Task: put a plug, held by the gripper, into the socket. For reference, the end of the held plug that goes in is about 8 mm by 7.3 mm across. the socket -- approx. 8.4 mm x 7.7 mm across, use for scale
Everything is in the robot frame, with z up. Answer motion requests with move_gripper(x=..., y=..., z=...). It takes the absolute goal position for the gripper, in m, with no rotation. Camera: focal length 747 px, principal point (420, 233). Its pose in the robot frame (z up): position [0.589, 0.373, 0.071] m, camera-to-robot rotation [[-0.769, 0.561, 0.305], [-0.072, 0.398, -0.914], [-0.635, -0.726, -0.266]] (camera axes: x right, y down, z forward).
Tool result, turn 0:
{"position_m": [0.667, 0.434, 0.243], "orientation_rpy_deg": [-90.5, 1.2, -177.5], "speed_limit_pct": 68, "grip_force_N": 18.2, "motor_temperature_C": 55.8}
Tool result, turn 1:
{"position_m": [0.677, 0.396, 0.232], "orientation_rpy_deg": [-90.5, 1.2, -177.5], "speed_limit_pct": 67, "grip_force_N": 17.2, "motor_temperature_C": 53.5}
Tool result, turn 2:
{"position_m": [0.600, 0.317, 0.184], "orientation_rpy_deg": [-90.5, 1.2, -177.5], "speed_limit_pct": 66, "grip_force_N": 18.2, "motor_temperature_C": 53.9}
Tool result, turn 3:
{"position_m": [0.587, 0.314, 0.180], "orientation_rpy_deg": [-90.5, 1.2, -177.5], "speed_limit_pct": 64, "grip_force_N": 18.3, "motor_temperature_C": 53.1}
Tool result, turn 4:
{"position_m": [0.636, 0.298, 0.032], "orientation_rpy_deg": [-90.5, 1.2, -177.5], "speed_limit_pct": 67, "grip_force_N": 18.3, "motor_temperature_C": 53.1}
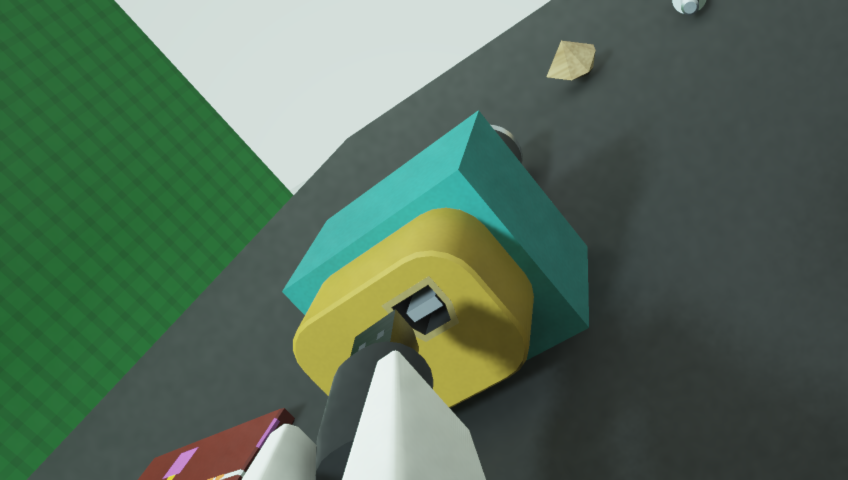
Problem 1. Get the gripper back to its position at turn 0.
move_gripper(x=0.667, y=0.434, z=0.243)
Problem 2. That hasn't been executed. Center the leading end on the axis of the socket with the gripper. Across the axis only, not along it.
move_gripper(x=0.635, y=0.298, z=0.028)
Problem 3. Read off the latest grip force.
18.3 N
